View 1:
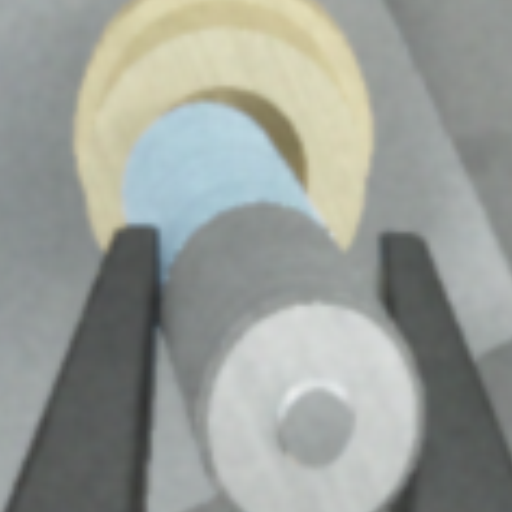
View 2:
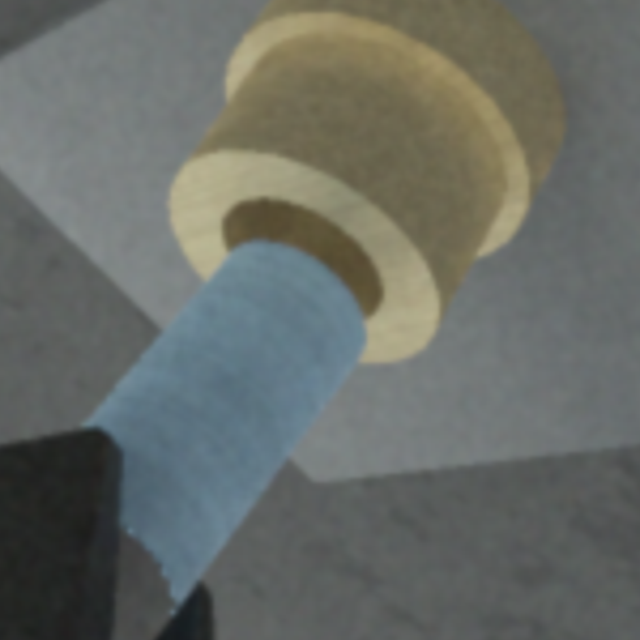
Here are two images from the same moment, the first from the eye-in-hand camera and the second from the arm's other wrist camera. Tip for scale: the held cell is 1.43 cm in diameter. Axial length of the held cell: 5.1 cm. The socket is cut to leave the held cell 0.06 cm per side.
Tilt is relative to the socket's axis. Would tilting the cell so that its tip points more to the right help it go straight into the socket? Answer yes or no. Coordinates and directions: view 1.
yes

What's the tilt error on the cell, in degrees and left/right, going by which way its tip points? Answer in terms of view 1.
8° left

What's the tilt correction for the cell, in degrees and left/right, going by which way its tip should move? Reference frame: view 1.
8° right

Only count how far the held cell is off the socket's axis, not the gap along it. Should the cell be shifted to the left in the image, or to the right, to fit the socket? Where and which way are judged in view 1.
It should be shifted to the right.

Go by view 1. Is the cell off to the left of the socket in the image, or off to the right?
It's off to the left.
